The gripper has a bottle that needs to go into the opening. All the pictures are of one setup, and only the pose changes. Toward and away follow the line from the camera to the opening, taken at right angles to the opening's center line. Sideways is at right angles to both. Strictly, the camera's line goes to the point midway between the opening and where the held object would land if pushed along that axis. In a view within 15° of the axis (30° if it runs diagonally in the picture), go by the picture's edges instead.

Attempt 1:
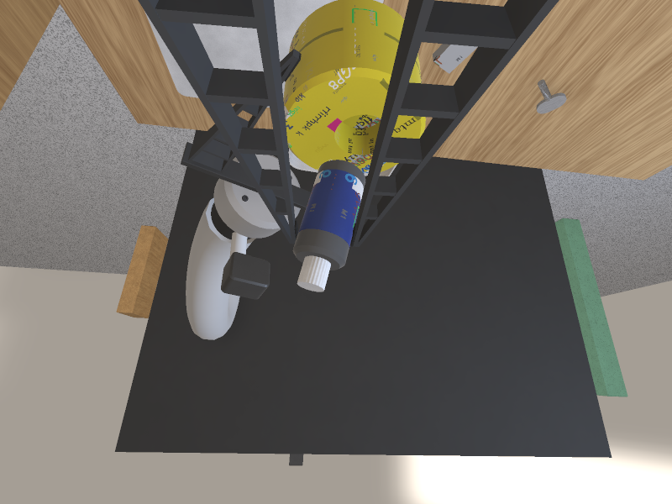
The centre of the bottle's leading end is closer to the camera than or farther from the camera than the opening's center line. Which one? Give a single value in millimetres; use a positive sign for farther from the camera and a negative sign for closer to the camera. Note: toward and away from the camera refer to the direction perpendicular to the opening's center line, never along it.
3
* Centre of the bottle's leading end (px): (342, 173)

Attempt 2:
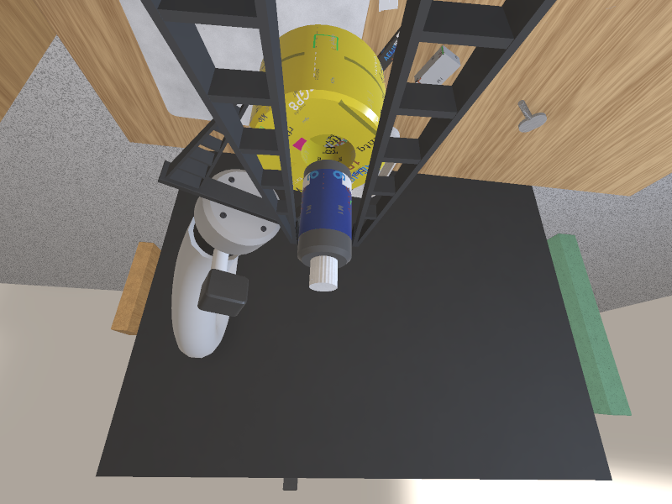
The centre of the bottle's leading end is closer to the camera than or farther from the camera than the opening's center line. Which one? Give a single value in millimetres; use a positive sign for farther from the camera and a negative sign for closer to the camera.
0
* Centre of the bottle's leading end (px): (327, 173)

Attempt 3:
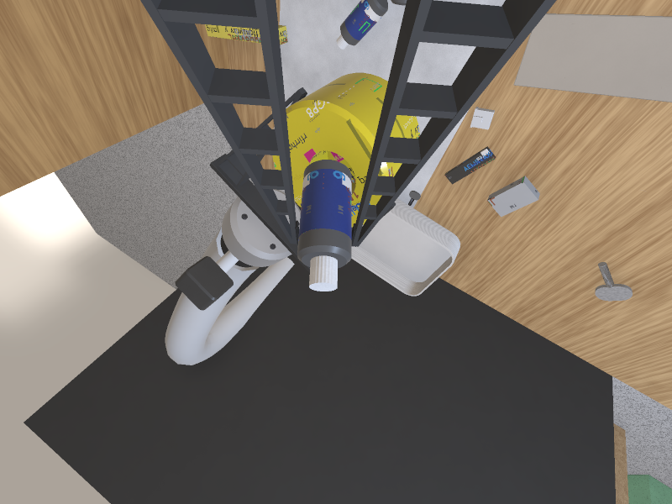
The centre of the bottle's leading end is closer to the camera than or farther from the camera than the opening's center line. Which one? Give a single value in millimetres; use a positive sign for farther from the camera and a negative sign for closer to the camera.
-5
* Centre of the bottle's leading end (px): (327, 173)
